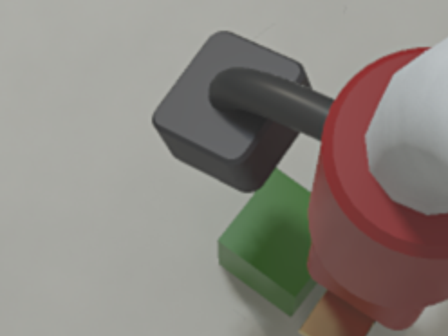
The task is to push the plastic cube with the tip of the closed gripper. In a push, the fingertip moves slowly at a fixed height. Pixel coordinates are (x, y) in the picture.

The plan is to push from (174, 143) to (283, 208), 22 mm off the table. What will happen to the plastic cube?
It slides, and turns clockwise by about 20° (seen from above).
